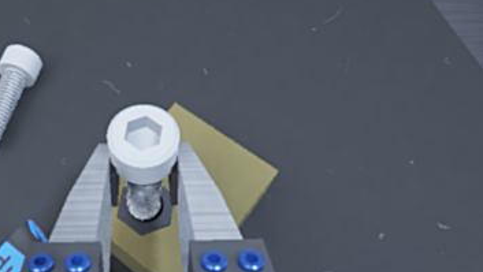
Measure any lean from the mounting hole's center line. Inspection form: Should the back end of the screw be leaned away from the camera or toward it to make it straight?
The back end should be leaned 2° toward the camera.
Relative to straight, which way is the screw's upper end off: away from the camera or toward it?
Its upper end is off away from the camera.
